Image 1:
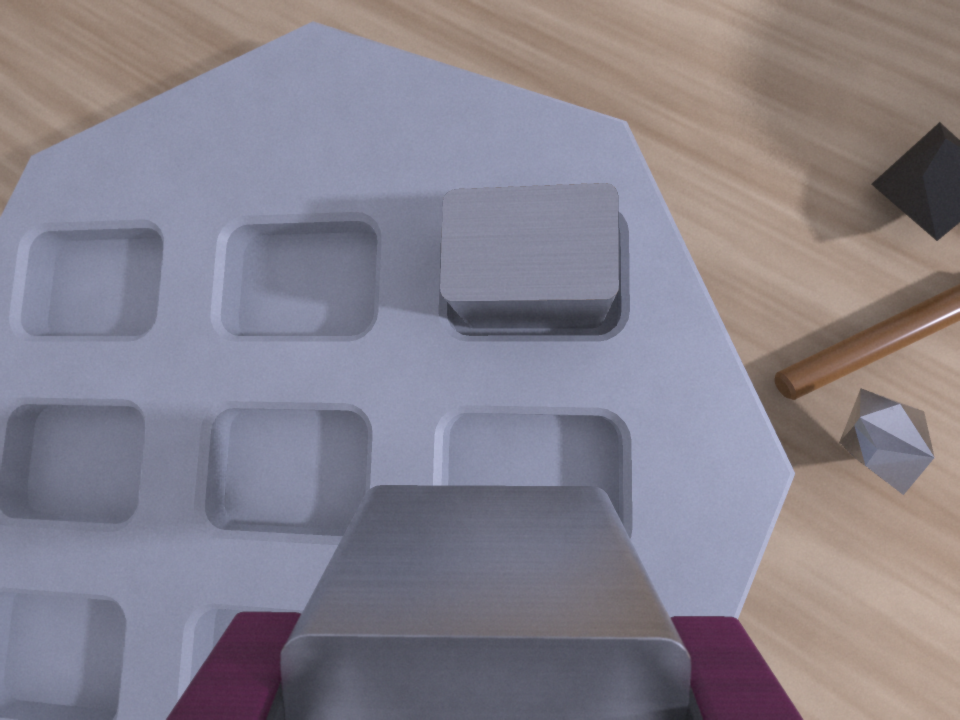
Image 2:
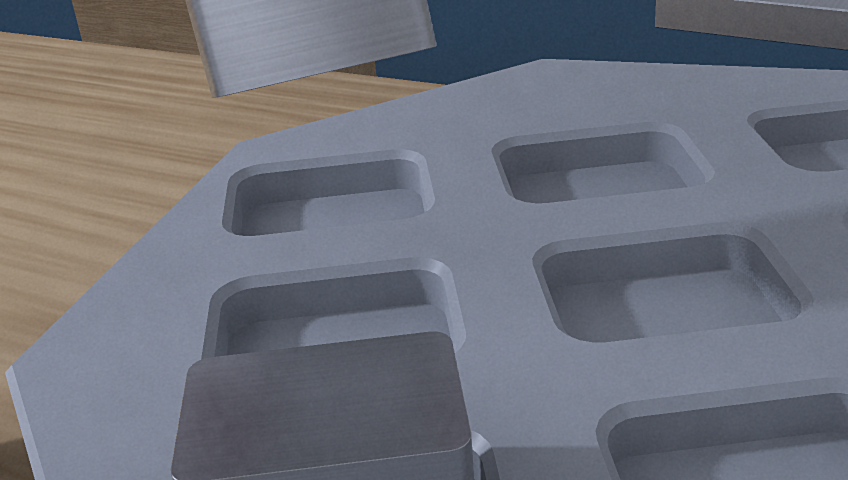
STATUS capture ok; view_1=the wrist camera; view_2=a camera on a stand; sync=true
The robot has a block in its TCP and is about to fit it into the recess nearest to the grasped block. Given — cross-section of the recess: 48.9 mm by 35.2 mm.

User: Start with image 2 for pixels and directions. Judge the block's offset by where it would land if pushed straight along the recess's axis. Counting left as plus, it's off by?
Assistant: -5.5 mm
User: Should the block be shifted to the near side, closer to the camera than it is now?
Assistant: Yes
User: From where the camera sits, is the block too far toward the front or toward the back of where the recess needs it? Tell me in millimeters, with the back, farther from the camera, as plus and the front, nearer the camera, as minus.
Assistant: +8.5 mm
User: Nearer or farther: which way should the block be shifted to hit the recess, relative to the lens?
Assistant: Nearer
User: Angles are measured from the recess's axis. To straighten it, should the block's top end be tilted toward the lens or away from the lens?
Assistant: Toward the lens, 18 degrees.
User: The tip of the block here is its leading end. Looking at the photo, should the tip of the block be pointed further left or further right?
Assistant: It should be pointed further left.
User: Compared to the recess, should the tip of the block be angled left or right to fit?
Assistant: Left.
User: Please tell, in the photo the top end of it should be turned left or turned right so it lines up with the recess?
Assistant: right
